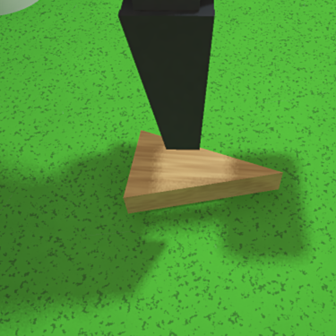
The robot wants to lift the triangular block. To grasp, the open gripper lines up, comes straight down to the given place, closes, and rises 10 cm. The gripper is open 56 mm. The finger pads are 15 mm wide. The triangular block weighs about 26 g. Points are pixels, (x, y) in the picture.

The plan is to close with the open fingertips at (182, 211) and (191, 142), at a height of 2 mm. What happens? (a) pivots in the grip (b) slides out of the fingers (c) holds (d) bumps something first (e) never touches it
c
